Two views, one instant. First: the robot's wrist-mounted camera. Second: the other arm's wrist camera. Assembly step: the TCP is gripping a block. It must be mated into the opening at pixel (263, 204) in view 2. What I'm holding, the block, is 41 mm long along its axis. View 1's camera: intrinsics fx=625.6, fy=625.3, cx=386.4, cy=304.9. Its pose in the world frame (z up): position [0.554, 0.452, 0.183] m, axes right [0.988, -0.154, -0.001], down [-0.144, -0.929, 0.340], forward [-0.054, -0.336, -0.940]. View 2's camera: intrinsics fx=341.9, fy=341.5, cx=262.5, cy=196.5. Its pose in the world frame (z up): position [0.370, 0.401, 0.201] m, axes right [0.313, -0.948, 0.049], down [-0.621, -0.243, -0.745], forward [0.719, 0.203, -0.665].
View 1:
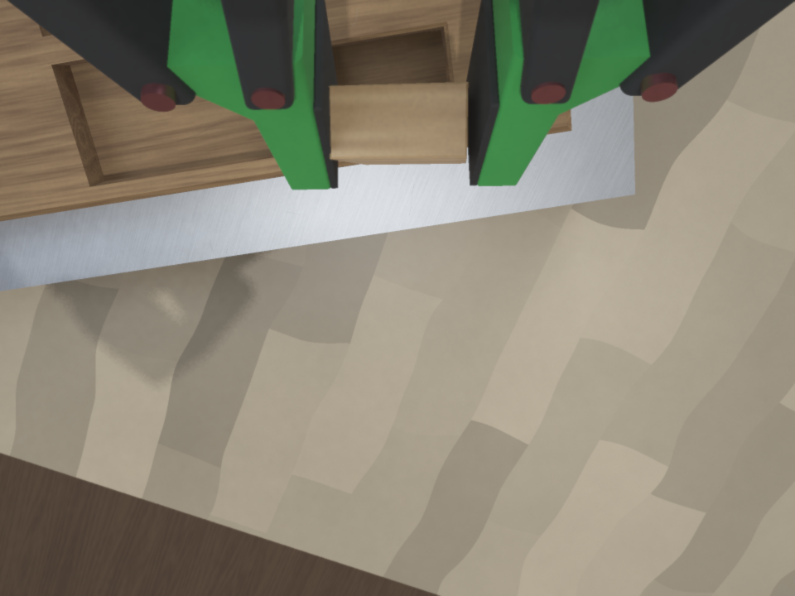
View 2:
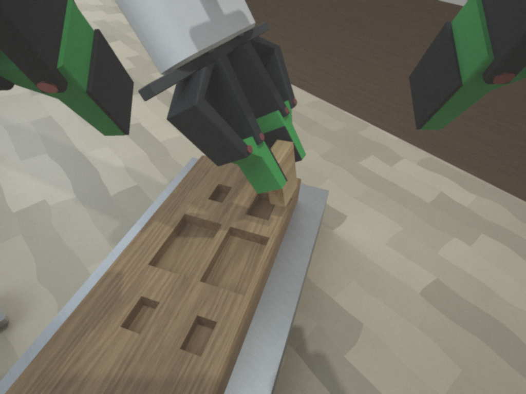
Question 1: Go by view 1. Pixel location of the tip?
[415, 137]
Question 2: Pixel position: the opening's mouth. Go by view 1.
[389, 75]
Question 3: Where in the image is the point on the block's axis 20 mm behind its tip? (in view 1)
[408, 130]
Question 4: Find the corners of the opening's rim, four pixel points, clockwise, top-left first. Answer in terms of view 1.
[323, 46], [444, 26], [452, 102], [336, 121]
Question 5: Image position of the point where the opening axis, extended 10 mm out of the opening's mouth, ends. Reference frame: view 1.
[389, 74]
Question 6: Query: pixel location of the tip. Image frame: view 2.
[284, 195]
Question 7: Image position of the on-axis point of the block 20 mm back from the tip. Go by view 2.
[281, 174]
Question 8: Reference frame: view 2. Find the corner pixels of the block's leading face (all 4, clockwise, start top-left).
[282, 183], [297, 186], [285, 207], [270, 203]
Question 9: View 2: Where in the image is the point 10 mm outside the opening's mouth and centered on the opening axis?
[263, 194]
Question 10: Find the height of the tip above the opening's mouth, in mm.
10.9 mm
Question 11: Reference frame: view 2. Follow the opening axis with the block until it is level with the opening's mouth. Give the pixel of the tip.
[282, 205]
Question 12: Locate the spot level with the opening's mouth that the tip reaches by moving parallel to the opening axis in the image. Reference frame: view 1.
[413, 133]
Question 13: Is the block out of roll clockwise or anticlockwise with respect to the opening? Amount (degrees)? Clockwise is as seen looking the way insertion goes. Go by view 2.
clockwise, 8°
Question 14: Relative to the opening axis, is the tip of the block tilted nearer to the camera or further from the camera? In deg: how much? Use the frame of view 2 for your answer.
further, 3°
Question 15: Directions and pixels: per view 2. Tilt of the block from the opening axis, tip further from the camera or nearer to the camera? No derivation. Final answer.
further
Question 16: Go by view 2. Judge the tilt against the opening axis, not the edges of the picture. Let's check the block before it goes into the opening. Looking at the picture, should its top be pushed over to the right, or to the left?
Right
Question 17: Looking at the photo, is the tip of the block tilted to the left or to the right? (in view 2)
To the right.
